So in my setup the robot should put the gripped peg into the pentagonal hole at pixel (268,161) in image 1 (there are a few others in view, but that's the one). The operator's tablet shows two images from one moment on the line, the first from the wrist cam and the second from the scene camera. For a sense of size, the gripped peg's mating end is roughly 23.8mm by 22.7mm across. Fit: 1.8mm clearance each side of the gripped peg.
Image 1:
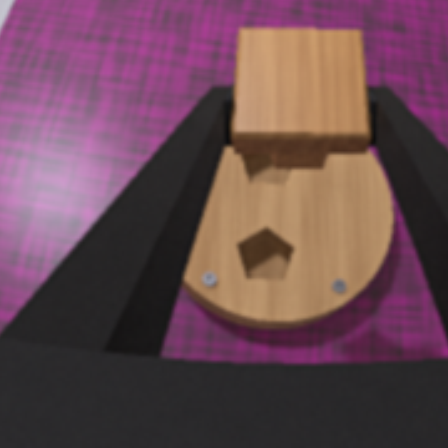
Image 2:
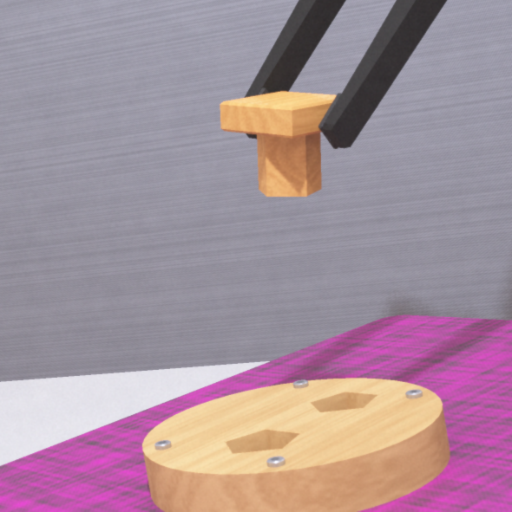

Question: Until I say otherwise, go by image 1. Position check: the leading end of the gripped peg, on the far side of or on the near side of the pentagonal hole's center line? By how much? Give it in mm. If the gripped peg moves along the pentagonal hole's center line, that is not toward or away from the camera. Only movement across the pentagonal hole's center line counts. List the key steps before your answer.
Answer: Image 1: leading end at (299, 140), pentagonal hole at (268, 161)
Image 2: leading end at (289, 191), pentagonal hole at (261, 440)
Let g be the gap along the axis, d the offset away from image 1's camera, and s the offset to the right in image 1
s ≈ 9.1 mm
In image 1 it looks 8.7 mm out along the axis: 0.48 g + 0.88 d - 0.03 s = 8.7
In image 2 it looks 89.4 mm out along the axis: 0.96 g - 0.15 d + 0.25 s = 89.4
Solving: g = 85.1 mm, d = -36.2 mm
=> Near side, 36.2 mm

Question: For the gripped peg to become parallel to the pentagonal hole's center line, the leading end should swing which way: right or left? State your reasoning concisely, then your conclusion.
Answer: Leading end at (299, 140)
30 mm back along its center line: (300, 88)
If it were straight, that would be at (317, 86)
The difference has a component of 15.9 px left
At about 3.66 px/mm, that's 15.9 / 3.66 = 4.3 mm
Its tail end leans asin(4.3 / 30) = 8° that way, so its leading end points right
=> Left

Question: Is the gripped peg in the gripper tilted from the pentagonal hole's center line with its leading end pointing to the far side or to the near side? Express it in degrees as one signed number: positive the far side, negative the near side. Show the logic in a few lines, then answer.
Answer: If it were straight, the gripped peg would be seen about 31° from end-on
It's seen about 28° from end-on
Its tail end leans 31 - 28 = 3° to the near side, so its leading end points to the far side
=> 3

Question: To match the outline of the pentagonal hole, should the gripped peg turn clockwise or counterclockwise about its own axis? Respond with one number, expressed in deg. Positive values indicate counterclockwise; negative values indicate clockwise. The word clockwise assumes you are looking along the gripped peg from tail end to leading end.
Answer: 0
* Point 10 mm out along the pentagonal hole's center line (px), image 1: (270, 151)
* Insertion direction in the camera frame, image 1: [-0.14, 0.55, 0.82]
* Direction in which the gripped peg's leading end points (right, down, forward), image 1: [0.02, 0.54, 0.84]
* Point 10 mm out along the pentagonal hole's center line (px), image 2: (256, 413)
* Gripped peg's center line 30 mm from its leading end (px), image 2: (287, 112)
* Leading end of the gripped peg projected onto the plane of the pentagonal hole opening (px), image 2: (325, 409)
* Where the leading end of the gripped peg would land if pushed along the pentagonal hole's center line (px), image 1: (266, 233)

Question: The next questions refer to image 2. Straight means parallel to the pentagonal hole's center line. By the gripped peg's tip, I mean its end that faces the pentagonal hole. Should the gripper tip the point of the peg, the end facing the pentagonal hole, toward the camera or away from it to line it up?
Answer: Toward the camera

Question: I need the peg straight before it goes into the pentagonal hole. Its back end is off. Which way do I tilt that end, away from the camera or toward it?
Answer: Away from the camera.
